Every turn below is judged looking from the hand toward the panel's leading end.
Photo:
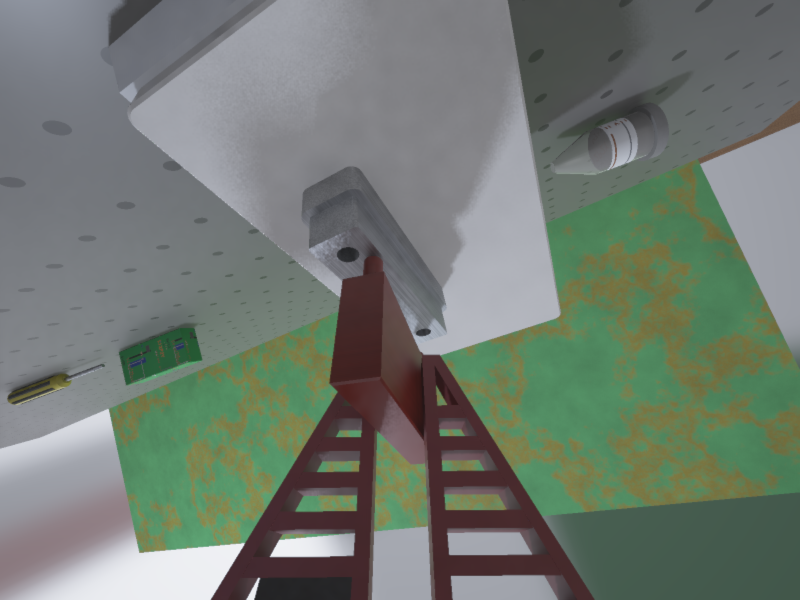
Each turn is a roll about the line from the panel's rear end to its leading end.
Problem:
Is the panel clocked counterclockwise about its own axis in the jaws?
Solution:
yes
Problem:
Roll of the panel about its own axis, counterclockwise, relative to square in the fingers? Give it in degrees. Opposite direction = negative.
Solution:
15
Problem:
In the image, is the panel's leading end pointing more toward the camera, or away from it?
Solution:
away
